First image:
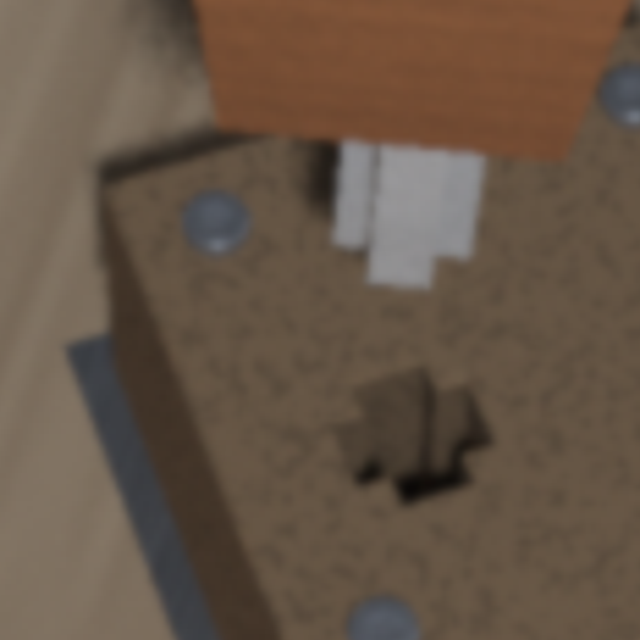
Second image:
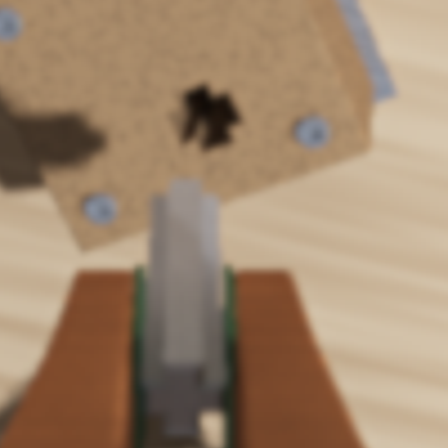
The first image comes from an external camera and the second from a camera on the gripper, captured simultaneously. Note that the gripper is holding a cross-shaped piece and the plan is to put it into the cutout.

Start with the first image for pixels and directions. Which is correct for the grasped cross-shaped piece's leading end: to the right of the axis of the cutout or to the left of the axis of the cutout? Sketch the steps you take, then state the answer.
Tip at (403, 227), cutout at (413, 432)
Gap along the axis ≈ 22.5 mm
Pushed straight in, it lands at (398, 436)
Its miss has a component of 14.5 px left
Scale that way ≈ 17.08 px/mm
Offset = 14.5 / 17.08 = 0.8 mm
So: left
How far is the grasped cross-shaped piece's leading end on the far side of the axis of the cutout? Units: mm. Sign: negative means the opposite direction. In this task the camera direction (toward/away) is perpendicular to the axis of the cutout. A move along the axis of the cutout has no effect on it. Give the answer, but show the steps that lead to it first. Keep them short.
The first image: tip at (403, 227), cutout at (413, 432)
The second image: tip at (184, 207), cutout at (203, 119)
Let g be the gap along the axis, d the offset away from the first image's camera, and s the offset to the right in the first image
s ≈ -0.8 mm
In the first image it looks 11.1 mm out along the axis: 0.5 g + 0.86 d = 11.1
In the second image it looks 0.5 mm across the axis (right is positive): -0.96 d - 0.28 s = 0.5
Solving: g = 22.7 mm, d = -0.3 mm
So: -0.3
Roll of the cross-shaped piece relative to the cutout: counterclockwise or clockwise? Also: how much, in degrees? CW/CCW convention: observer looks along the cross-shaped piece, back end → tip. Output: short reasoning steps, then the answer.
Across its tip, its midline runs from (345, 221) to (462, 233)
Matched to the cutout, that would run from (348, 244) to (459, 210)
So it's rolled about 25° clockwise
So: clockwise, 25°
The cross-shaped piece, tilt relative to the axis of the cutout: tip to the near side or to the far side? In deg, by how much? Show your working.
Tip at (403, 227)
10 mm back along its center line: (413, 144)
If it were straight, that would be at (406, 125)
The difference has a component of 18.6 px to the near side
At about 15.86 px/mm, that's 18.6 / 15.86 = 1.2 mm
Its back end leans asin(1.2 / 10) = 7° that way, so its tip points to the far side
So: far side, 7°
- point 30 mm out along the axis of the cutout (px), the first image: (421, 146)
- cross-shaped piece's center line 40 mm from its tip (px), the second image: (183, 394)
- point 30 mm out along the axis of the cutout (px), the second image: (173, 232)
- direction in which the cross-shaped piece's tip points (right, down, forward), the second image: [-0.01, -0.43, 0.90]
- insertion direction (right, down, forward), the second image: [0.11, -0.47, 0.88]
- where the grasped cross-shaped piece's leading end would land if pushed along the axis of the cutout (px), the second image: (206, 125)
